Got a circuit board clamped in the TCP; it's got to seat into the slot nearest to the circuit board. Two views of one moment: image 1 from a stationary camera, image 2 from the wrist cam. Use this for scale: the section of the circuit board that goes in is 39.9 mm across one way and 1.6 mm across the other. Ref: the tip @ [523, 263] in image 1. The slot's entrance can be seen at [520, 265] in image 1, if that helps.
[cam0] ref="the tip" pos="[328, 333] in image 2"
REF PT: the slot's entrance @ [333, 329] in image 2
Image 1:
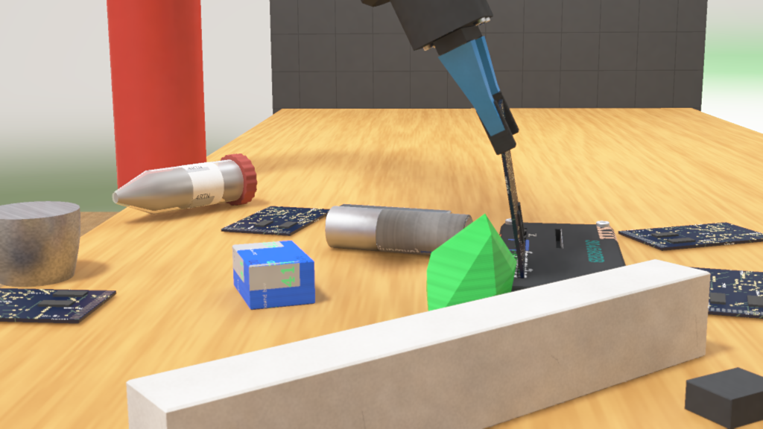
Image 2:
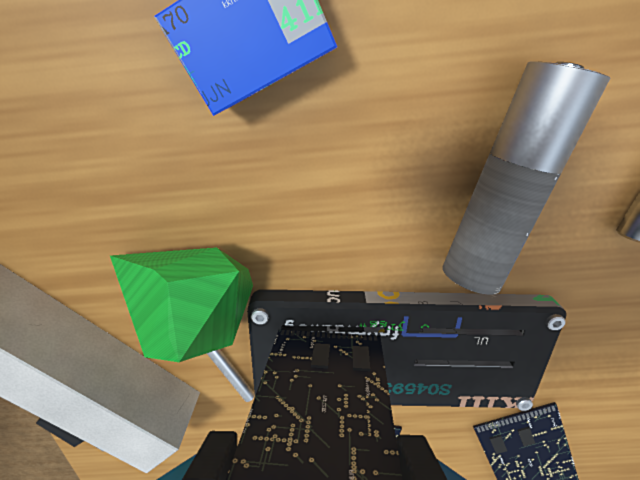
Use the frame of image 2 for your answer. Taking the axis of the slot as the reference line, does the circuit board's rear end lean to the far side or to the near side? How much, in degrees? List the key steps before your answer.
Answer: If it were straight, the circuit board would be seen about 41° from end-on
It's seen about 31° from end-on
Its rear end leans 41 - 31 = 10° to the near side, so its tip points to the far side
Answer: Near side, 10°
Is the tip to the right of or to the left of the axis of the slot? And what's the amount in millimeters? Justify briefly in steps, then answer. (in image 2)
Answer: Tip at [328, 333], slot at [333, 329]
Gap along the axis ≈ 1.6 mm
Pushed straight in, it lands at [328, 331]
Its miss has a component of 4.5 px left
Scale that way ≈ 2.52 px/mm
Offset = 4.5 / 2.52 = 1.8 mm
Answer: Left, 1.8 mm
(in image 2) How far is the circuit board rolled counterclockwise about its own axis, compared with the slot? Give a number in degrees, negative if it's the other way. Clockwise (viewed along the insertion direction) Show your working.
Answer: Across its tip, its midline runs from [279, 330] to [379, 337]
Matched to the slot, that would run from [279, 330] to [379, 337]
So it's rolled about 0°
Answer: 0
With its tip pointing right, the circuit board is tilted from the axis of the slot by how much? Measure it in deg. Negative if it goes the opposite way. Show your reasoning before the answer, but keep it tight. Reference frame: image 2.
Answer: Tip at [328, 333]
50 mm back along its center line: [319, 435]
If it were straight, that would be at [331, 458]
The difference has a component of 11.2 px left
At about 3.75 px/mm, that's 11.2 / 3.75 = 3.0 mm
Its rear end leans asin(3.0 / 50) = 3° that way, so its tip points right
Answer: 3
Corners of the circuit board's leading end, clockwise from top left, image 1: [522, 249], [525, 248], [524, 278], [520, 278]
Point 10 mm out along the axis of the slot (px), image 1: [521, 242]
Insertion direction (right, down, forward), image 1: [0.01, 0.98, 0.20]
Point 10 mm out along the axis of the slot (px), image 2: [334, 347]
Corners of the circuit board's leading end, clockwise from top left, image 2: [279, 329], [379, 335], [379, 338], [279, 332]
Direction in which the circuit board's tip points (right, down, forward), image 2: [0.08, -0.29, 0.96]
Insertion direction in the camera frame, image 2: [0.01, -0.44, 0.90]
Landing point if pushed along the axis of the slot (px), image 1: [523, 266]
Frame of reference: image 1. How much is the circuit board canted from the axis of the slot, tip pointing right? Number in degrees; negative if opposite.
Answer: 10
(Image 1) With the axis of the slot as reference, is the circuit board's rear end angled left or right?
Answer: Left
